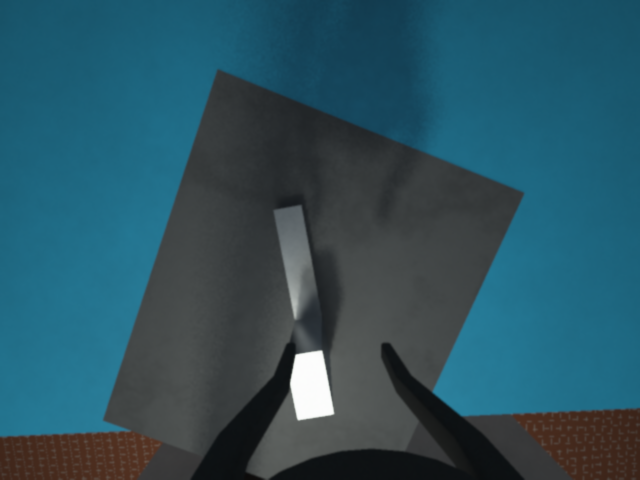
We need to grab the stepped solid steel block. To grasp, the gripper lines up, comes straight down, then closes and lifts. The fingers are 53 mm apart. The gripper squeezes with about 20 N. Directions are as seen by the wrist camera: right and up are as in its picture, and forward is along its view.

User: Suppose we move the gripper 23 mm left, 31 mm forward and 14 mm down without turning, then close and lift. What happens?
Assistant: It's held firmly, and lifts cleanly.

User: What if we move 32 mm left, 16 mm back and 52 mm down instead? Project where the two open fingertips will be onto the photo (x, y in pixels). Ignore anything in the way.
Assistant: [235, 457] and [331, 457]

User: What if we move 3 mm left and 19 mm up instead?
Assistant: [290, 320] and [375, 320]

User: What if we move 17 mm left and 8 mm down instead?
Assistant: [267, 363] and [352, 363]

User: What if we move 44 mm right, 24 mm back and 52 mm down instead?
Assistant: [375, 472] and [477, 472]

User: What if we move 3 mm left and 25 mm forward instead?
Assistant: [295, 334] and [367, 334]

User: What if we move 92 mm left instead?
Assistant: [148, 350] and [233, 350]

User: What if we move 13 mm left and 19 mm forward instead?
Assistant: [280, 338] and [355, 338]

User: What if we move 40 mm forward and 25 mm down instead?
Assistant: [301, 358] and [367, 358]
